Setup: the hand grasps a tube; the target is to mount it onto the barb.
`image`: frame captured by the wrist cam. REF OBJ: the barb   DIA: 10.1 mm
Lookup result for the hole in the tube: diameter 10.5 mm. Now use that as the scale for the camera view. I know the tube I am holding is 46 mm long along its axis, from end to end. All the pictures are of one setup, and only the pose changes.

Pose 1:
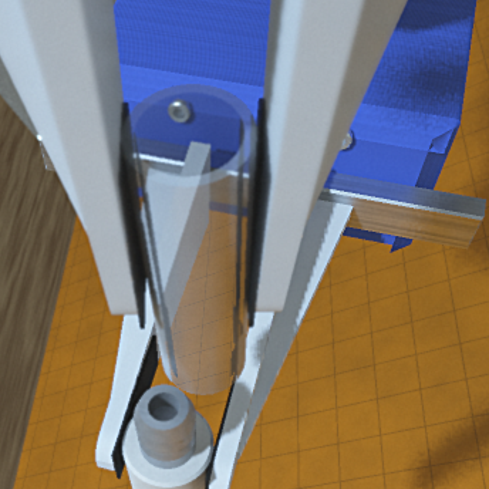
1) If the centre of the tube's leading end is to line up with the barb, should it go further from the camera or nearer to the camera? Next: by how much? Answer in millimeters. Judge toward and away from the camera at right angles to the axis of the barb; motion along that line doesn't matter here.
Nearer, 5.4 mm
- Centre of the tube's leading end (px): (203, 357)
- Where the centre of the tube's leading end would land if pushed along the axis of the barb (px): (203, 374)
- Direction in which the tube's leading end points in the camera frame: [0.07, 0.41, 0.91]

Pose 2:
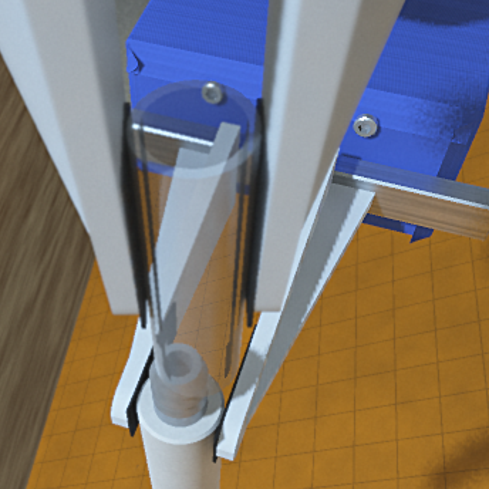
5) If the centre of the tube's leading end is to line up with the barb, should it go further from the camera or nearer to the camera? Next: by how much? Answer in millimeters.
Further, 4.0 mm
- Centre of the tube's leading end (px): (197, 360)
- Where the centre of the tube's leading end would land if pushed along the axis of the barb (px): (197, 384)
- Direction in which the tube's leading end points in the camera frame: [0.04, 0.43, 0.90]

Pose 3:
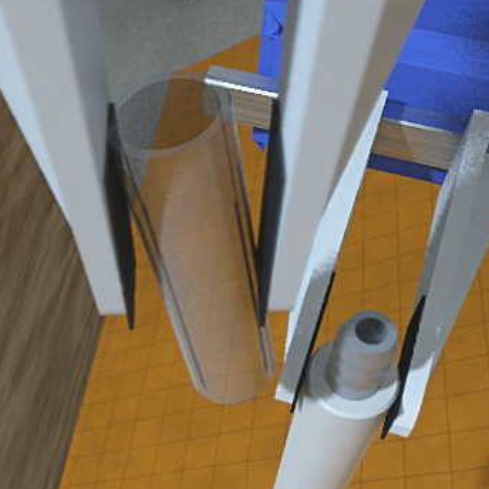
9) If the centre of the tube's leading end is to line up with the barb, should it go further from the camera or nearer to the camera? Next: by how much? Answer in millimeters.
Further, 13.0 mm
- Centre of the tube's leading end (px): (232, 368)
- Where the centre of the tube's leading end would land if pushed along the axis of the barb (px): (232, 373)
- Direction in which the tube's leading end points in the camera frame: [0.21, 0.51, 0.84]
